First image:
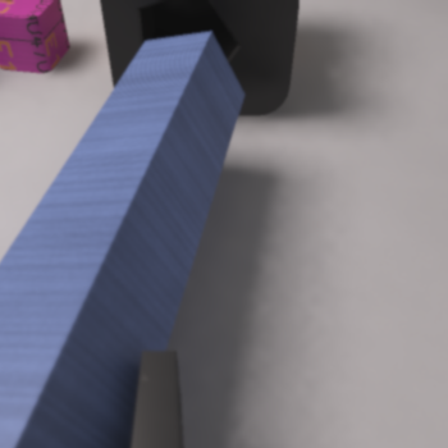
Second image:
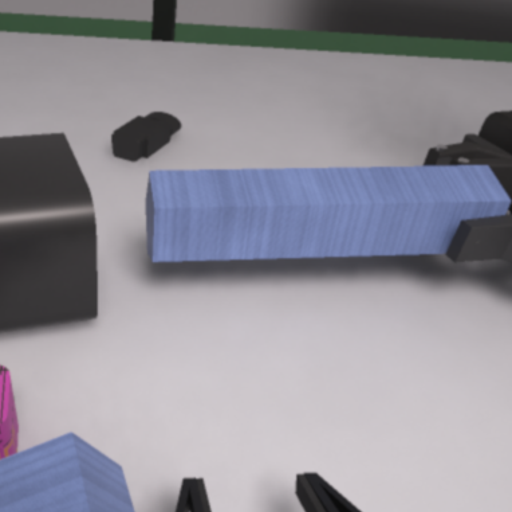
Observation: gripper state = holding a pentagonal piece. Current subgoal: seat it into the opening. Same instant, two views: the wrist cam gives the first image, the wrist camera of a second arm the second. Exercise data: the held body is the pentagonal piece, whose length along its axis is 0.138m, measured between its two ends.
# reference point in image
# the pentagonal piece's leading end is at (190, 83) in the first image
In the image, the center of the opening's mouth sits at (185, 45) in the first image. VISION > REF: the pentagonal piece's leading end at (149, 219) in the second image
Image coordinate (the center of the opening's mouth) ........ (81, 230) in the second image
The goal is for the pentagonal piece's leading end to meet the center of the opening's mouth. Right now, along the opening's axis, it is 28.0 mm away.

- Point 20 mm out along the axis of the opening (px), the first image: (182, 71)
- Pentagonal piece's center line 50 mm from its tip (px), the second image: (272, 216)
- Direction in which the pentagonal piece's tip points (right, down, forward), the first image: [0.17, -0.75, 0.64]
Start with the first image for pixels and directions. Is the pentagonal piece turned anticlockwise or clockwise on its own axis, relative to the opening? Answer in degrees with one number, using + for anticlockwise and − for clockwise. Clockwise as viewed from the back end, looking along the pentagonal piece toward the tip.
-5
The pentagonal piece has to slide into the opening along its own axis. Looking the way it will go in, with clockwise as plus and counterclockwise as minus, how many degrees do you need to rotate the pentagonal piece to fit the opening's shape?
-5°
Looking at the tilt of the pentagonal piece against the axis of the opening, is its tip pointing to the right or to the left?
Right
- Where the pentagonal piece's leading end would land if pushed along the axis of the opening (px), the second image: (80, 226)
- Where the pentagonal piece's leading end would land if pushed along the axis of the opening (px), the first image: (192, 45)
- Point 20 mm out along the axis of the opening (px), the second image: (131, 224)
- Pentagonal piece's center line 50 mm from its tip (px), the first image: (148, 172)
